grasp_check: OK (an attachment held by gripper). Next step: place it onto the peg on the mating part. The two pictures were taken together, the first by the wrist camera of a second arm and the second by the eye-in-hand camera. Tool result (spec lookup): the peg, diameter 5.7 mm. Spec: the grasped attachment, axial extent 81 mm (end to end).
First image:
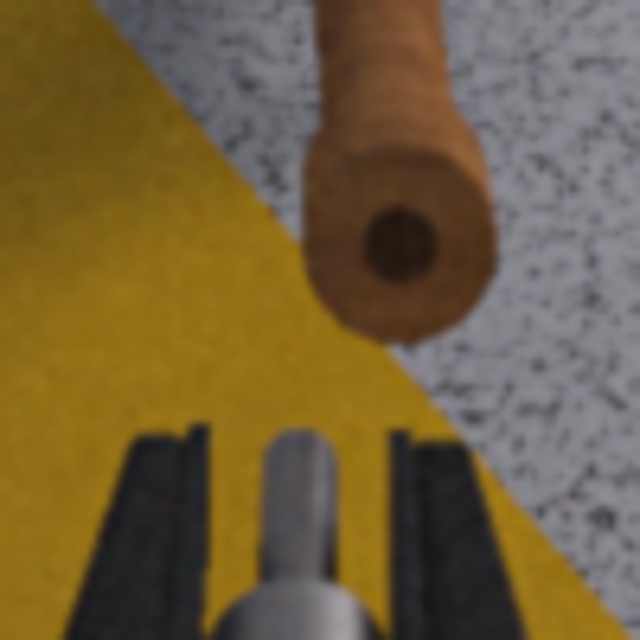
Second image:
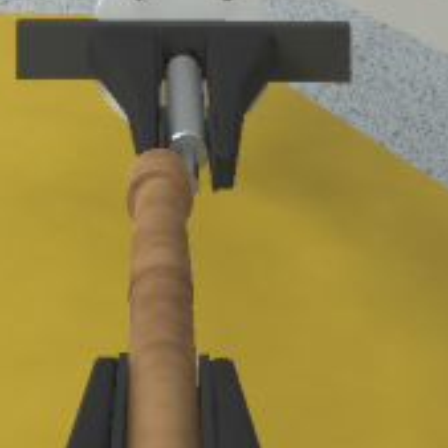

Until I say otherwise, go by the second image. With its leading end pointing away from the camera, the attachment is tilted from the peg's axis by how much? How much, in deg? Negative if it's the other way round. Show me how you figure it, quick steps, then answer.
If it were straight, the attachment would be seen about 28° from end-on
It's seen about 31° from end-on
Its rear end leans 31 - 28 = 3° further from the camera, so its leading end points nearer to the camera
So: -3
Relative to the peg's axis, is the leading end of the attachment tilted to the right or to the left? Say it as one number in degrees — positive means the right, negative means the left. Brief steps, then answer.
Leading end at (159, 179)
50 mm back along its center line: (161, 337)
If it were straight, that would be at (156, 322)
The difference has a component of 5.6 px to the right
At about 5.38 px/mm, that's 5.6 / 5.38 = 1.0 mm
Its rear end leans asin(1.0 / 50) = 1° that way, so its leading end points to the left
So: -1
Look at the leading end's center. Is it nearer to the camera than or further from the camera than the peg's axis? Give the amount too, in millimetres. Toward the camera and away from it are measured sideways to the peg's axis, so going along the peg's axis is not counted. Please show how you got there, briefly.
The second image: leading end at (159, 179), peg at (189, 186)
The first image: leading end at (400, 245), peg at (299, 466)
Let g be the gap along the axis, d the offset away from the second image's camera, and s the offset to the right in the second image
s ≈ -7.6 mm
In the second image it looks -1.8 mm out along the axis: 0.48 g + 0.88 d + 0.03 s = -1.8
In the first image it looks 14.1 mm out along the axis: 0.62 g - 0.79 d + 0.02 s = 14.1
Solving: g = 12.2 mm, d = -8.5 mm
So: nearer, 8.5 mm
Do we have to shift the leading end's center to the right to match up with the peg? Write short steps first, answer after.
Leading end at (159, 179), peg at (189, 186)
Gap along the axis ≈ 12.3 mm
Pushed straight on, it lands at (159, 154)
Its miss has a component of 28.8 px to the left
Scale that way ≈ 3.78 px/mm
Offset = 28.8 / 3.78 = 7.6 mm
So: yes
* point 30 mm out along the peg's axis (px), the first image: (304, 204)
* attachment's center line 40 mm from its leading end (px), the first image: (376, 4)
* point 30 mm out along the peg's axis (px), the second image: (192, 257)
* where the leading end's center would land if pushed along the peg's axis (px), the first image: (407, 356)
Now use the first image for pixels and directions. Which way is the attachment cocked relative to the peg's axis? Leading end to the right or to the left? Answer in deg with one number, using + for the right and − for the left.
1
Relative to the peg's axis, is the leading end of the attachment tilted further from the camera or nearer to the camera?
nearer
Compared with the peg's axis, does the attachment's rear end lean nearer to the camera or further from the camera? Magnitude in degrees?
further, 3°
